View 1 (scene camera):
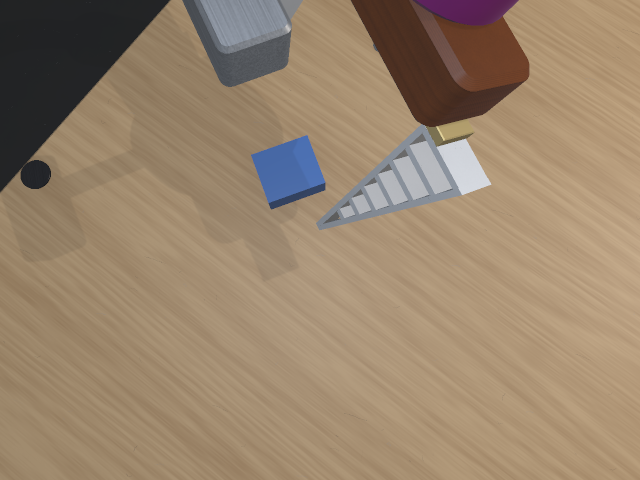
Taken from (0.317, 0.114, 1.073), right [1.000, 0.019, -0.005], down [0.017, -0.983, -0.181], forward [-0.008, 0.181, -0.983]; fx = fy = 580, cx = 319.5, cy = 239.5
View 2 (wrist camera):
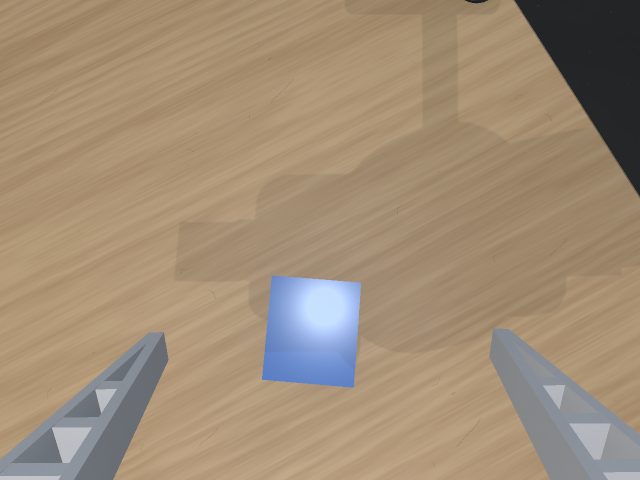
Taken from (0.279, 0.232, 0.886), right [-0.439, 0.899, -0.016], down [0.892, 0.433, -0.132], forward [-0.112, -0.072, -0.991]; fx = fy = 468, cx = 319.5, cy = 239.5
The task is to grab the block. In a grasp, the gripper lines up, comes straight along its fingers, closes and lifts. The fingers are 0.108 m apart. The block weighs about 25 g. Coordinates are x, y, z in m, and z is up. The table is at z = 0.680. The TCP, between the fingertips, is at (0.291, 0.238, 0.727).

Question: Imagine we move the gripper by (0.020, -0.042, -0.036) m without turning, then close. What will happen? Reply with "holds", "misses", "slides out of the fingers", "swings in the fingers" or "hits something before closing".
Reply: hits something before closing

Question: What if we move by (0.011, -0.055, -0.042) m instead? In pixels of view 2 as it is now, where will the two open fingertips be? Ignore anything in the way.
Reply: (75, 303) and (327, 300)

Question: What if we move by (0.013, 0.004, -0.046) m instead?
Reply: (197, 368) and (450, 366)

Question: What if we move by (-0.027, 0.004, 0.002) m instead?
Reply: (212, 279) and (536, 275)
